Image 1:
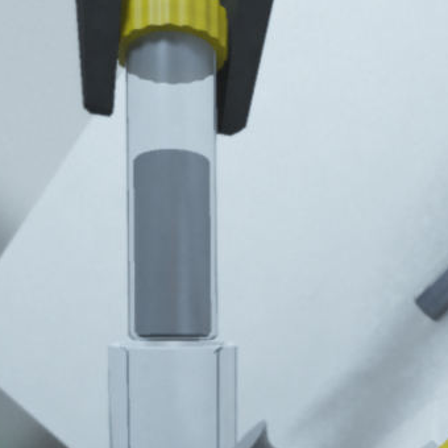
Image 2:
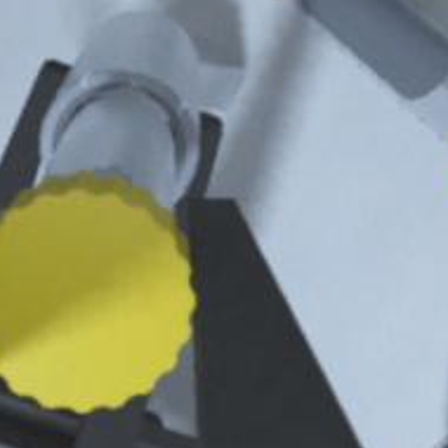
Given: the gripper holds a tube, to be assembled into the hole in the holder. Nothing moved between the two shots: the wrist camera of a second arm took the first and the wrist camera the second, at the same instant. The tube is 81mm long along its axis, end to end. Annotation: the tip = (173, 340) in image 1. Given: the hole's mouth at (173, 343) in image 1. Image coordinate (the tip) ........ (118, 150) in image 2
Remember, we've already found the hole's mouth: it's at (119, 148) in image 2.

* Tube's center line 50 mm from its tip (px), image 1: (171, 142)
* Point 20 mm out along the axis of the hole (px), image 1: (172, 264)
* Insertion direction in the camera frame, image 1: [0.00, 1.00, 0.09]
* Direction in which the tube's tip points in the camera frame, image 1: [0.01, 1.00, 0.01]
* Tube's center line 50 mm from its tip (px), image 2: (99, 225)
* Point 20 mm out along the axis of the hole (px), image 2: (110, 181)
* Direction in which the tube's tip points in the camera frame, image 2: [0.01, -0.10, 0.99]
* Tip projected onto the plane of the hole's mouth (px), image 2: (119, 149)
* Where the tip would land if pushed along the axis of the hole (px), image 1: (173, 343)
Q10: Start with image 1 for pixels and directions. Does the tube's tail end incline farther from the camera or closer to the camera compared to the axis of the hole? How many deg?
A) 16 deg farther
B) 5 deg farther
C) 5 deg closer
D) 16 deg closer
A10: B
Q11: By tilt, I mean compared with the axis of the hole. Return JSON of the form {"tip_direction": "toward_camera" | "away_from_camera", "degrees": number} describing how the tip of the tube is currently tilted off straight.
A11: {"tip_direction": "toward_camera", "degrees": 5}
